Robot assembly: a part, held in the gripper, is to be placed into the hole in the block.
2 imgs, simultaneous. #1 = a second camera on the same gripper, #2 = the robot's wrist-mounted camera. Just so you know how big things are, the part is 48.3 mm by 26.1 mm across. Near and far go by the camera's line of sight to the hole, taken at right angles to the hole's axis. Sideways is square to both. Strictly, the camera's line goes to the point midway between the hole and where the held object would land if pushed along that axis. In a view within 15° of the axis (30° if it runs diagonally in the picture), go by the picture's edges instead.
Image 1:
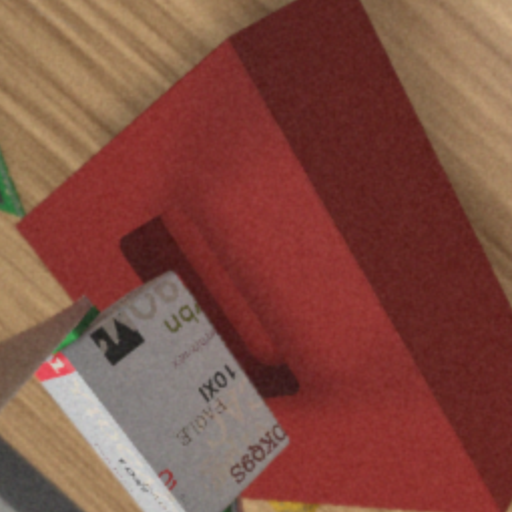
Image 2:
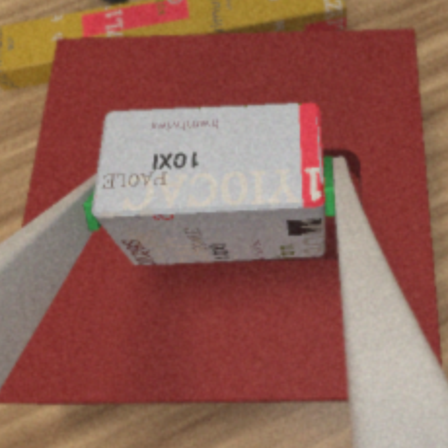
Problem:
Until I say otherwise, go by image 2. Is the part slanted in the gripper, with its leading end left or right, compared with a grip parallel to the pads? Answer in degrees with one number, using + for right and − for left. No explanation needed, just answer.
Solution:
-2
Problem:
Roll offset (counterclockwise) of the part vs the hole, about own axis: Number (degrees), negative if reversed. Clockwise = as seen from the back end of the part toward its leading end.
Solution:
3
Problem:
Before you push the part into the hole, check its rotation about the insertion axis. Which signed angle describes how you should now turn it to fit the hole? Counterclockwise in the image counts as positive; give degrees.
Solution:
-3°
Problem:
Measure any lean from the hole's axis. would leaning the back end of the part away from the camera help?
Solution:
no
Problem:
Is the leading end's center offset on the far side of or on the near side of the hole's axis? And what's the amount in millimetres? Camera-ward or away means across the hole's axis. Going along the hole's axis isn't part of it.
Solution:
2.5 mm to the near side
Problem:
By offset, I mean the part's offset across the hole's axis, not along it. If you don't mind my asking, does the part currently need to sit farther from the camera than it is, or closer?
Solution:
farther
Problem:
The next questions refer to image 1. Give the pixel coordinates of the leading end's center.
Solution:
(210, 364)
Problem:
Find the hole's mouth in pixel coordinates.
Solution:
(207, 316)
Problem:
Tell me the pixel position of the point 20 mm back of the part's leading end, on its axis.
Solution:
(149, 416)
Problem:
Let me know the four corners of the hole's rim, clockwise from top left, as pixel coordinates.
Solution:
(113, 242), (179, 202), (306, 393), (229, 402)
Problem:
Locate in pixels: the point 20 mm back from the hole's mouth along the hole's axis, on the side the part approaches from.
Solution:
(156, 363)
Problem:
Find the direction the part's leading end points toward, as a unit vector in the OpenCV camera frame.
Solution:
[0.65, -0.60, 0.47]
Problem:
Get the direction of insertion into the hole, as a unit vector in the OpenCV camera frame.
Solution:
[0.56, -0.62, 0.54]
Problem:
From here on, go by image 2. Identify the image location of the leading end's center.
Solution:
(229, 213)
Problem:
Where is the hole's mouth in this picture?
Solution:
(264, 203)
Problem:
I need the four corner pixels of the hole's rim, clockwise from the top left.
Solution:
(172, 152), (359, 148), (363, 259), (162, 263)
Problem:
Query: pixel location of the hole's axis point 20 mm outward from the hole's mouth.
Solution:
(254, 179)
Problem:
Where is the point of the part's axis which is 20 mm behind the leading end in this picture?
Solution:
(218, 179)
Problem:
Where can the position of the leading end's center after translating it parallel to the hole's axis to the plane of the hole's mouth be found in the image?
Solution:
(237, 226)
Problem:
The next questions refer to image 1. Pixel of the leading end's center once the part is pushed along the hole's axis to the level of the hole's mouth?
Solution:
(238, 335)
